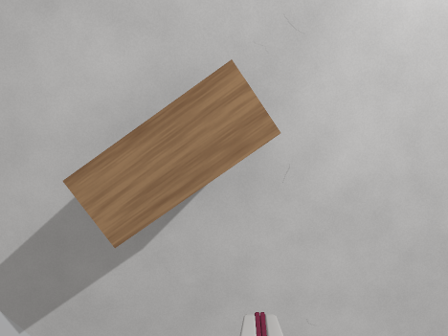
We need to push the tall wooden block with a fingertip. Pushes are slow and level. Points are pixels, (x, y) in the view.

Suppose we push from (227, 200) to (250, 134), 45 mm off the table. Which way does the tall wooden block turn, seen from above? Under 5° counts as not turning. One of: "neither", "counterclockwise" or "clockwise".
counterclockwise
